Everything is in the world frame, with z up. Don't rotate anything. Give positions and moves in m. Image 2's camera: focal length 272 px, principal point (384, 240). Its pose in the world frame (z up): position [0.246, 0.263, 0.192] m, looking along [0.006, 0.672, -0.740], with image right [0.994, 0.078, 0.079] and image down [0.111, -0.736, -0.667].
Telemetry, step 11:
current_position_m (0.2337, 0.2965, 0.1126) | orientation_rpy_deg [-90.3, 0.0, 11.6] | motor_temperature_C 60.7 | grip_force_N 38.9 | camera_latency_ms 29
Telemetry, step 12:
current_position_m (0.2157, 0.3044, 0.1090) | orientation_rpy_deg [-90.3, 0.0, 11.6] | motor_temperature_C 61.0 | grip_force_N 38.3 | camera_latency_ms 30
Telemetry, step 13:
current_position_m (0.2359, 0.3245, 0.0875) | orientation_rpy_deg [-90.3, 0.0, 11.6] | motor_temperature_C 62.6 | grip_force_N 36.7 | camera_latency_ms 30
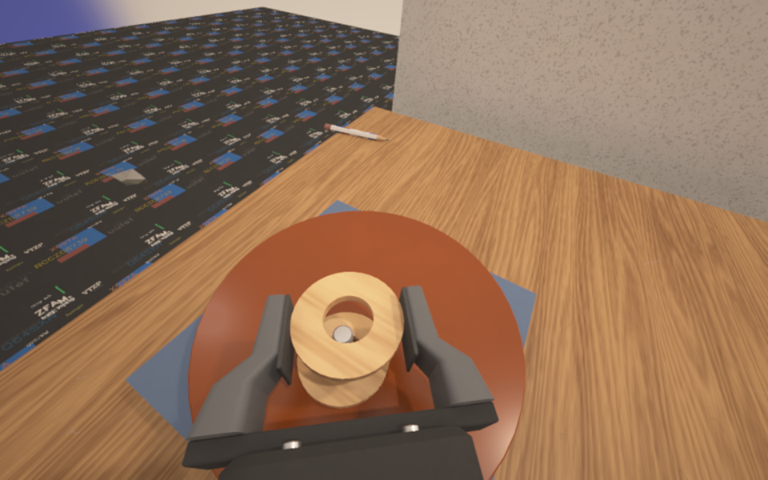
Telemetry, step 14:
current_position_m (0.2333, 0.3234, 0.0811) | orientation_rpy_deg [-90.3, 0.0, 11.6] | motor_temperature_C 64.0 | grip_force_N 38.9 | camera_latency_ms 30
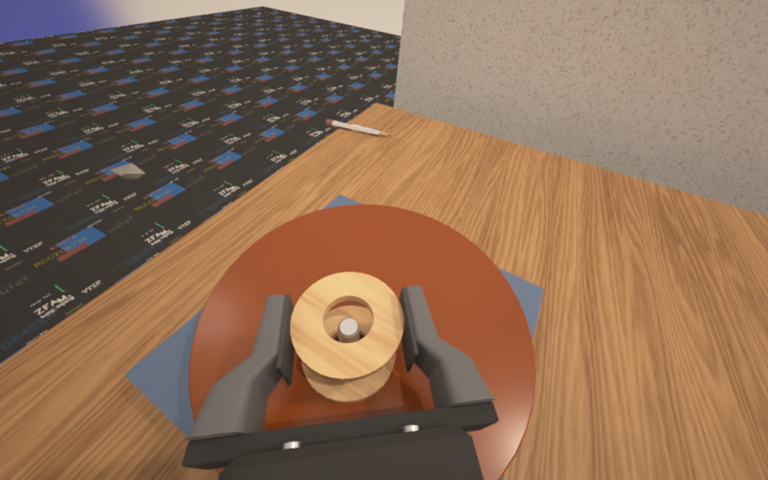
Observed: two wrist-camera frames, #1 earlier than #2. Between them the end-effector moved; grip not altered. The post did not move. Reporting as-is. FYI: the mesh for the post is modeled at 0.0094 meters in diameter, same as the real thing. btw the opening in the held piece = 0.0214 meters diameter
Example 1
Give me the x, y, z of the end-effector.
(0.2333, 0.3234, 0.0811)

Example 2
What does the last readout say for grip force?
38.9 N

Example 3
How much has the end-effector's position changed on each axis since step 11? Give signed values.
(-0.0004, 0.0269, -0.0315)

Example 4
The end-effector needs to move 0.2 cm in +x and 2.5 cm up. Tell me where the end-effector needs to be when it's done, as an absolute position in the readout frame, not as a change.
(0.2353, 0.3234, 0.1061)
